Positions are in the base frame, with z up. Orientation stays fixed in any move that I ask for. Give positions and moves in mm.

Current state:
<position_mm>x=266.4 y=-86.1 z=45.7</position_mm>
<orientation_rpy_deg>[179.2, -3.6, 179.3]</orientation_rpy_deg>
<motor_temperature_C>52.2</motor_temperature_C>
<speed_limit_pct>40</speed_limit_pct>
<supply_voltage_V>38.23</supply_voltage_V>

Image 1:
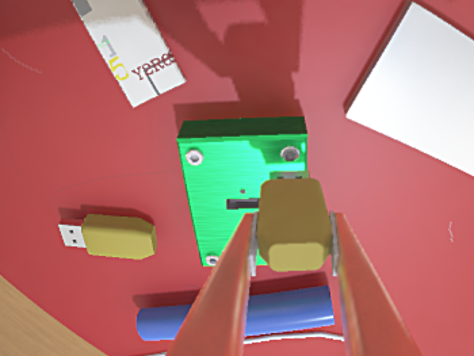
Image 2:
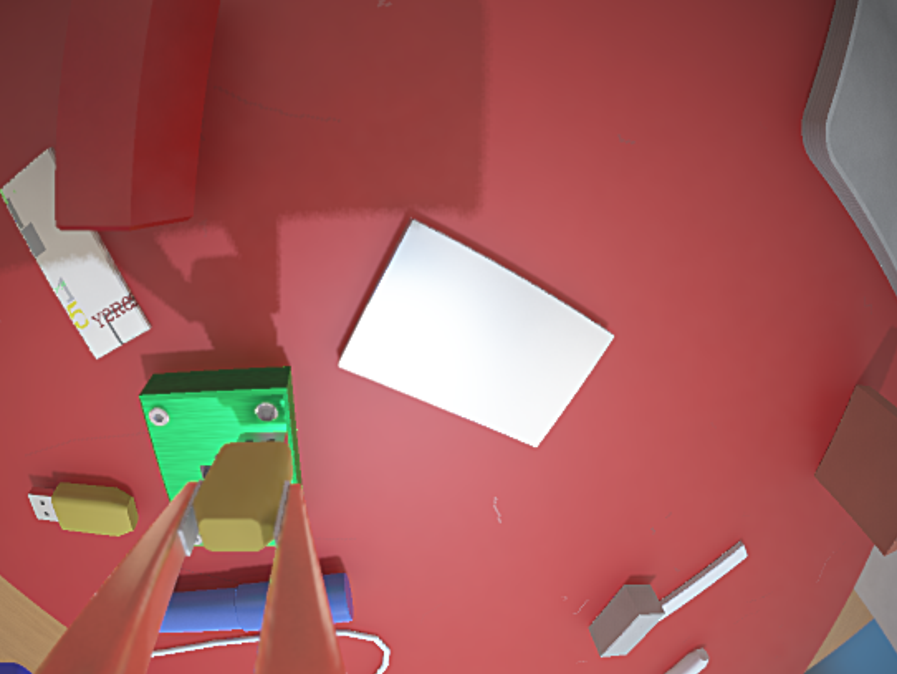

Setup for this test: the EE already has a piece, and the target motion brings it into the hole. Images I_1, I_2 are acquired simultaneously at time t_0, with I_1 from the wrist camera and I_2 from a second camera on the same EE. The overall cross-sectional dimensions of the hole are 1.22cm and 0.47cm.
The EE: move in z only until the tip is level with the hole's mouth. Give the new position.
x=266.4 y=-86.1 z=39.9
